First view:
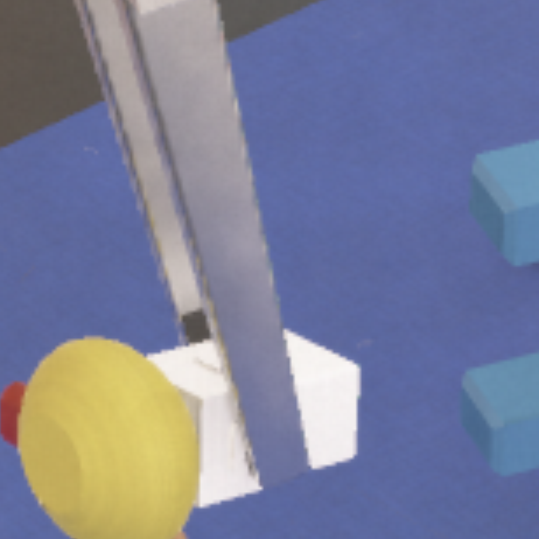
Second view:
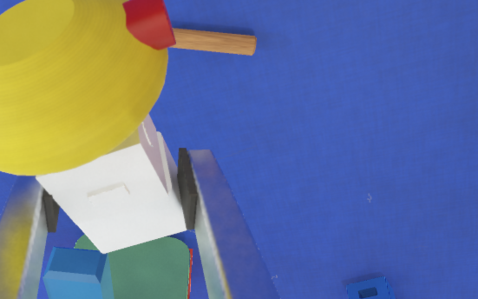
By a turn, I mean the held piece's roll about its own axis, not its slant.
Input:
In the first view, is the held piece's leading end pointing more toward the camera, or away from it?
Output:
away

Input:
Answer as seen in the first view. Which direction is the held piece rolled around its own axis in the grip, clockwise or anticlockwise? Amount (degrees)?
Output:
4 degrees anticlockwise

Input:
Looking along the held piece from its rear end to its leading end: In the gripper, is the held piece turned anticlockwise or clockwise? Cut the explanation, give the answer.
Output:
anticlockwise
